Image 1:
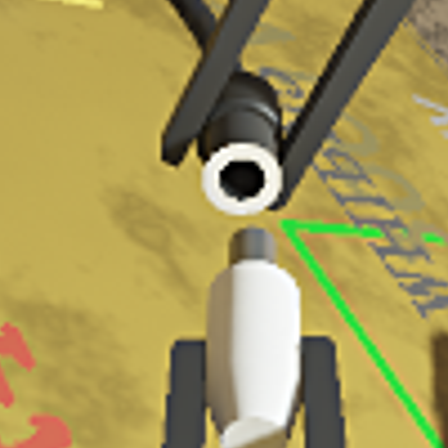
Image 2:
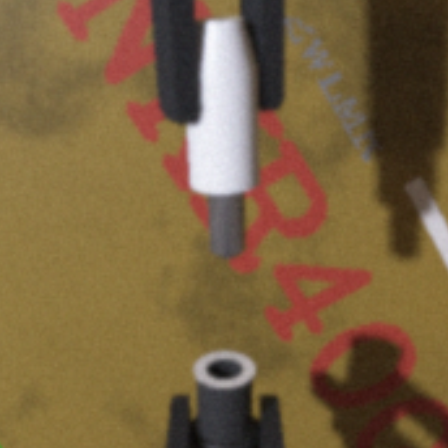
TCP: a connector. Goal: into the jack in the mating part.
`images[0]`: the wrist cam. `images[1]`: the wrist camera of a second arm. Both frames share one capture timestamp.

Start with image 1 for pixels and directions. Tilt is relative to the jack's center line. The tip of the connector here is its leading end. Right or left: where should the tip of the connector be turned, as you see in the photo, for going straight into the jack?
left
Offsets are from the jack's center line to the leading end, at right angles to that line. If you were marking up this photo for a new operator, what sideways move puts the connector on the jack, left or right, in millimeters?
Left, 0.7 mm
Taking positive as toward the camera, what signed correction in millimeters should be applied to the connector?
-2.6 mm
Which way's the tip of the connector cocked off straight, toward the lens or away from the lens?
Toward
